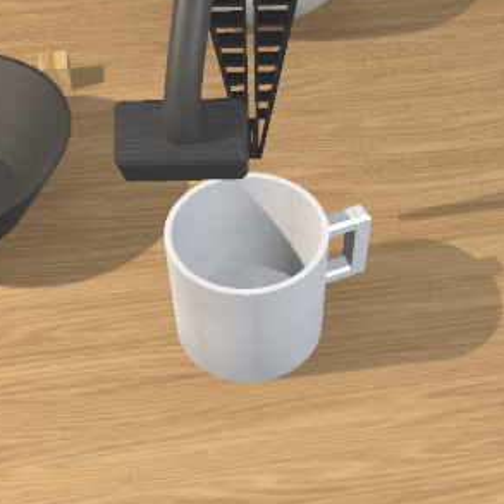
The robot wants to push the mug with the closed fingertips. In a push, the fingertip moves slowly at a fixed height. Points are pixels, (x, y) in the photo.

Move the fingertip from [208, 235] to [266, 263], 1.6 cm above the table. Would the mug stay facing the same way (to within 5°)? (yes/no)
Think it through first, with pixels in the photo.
In the photo, it goes mostly right.
The center of mass is at [258, 283]. Projected to the push's height, it's at [258, 301].
The push's line passes above the center of mass.
Pushing right, above the center of mass, turns it clockwise.
Answer: no
